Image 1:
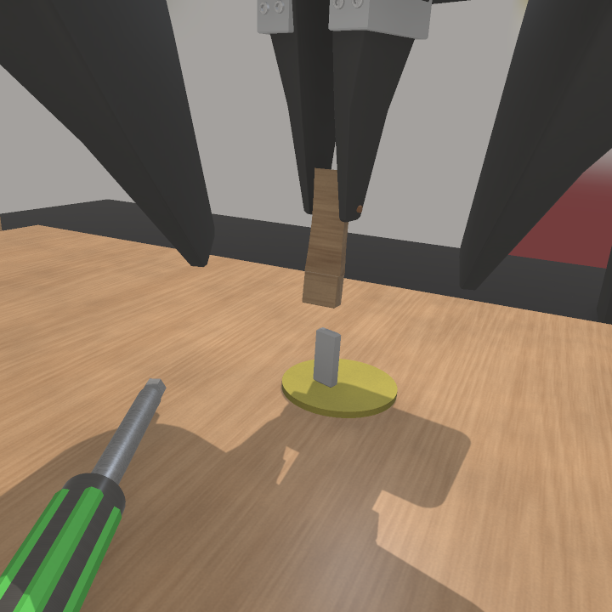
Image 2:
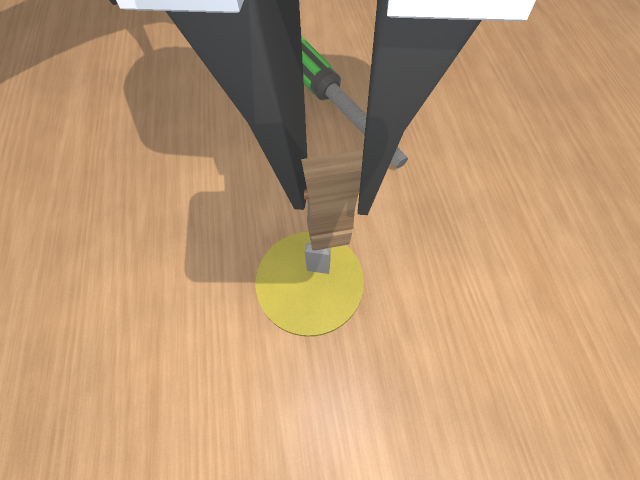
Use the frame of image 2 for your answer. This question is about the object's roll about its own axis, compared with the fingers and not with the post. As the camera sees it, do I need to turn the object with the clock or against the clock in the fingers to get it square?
with
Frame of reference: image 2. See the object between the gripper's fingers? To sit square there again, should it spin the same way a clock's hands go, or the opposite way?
It should spin the same way as a clock's hands, by 17°.
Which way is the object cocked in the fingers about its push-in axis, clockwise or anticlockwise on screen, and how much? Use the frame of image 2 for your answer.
anticlockwise, 17°
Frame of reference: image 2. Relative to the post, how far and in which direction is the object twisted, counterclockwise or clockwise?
It's twisted 19° counterclockwise.
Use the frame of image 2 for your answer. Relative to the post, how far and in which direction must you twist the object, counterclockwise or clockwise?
Twist it 19° clockwise.
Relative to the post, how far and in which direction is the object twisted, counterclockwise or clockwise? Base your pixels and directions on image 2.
It's twisted 19° counterclockwise.
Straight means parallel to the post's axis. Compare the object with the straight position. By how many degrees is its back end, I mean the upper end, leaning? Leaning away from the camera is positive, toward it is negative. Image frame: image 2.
-6°
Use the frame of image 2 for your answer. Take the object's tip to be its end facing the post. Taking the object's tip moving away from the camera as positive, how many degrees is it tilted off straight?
6°
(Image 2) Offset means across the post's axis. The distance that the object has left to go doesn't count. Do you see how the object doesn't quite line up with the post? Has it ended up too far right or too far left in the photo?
It's ended up too far right.
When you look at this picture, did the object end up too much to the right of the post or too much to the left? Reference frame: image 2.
right
